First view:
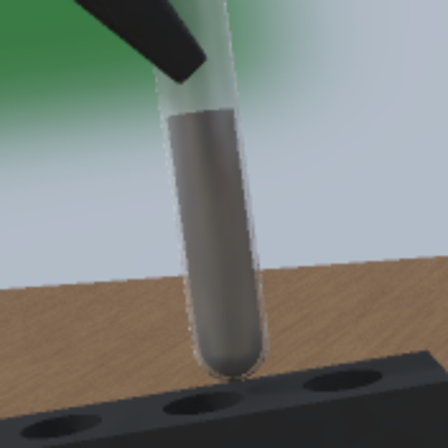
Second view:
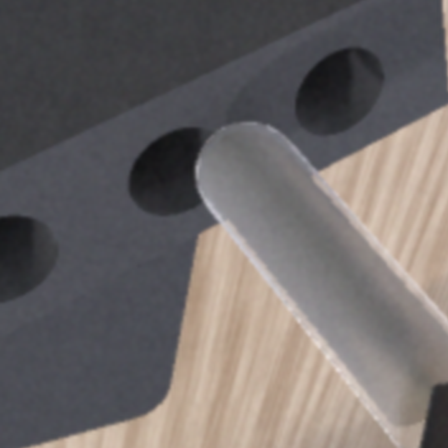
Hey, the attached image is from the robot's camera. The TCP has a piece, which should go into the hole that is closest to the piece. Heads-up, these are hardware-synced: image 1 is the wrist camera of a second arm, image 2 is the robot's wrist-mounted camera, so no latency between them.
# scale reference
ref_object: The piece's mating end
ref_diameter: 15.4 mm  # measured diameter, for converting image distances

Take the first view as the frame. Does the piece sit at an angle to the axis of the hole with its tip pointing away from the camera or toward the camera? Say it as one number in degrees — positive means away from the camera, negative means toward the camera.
0.9
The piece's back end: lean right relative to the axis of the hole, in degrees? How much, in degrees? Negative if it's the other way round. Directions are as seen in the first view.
1.1
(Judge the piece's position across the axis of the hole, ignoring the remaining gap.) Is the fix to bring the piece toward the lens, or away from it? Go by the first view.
Toward the lens, 3.8 mm.
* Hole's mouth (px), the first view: x=203, y=403
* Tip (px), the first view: x=235, y=379
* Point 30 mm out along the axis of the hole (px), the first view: x=180, y=255
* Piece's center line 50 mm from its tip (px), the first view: x=202, y=132
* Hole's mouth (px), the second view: x=179, y=172
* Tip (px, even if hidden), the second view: x=225, y=145
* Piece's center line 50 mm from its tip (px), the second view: x=413, y=370
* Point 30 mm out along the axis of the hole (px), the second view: x=276, y=300
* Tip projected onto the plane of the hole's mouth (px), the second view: x=216, y=134
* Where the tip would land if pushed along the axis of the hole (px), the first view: x=237, y=393
